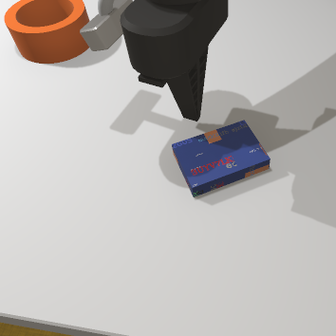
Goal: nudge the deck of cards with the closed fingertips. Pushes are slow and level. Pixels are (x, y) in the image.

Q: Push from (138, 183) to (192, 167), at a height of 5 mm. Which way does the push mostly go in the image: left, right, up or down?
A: right

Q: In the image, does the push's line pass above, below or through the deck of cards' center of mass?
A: Through it

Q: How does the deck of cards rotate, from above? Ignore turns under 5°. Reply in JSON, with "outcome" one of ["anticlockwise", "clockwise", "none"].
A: {"outcome": "none"}
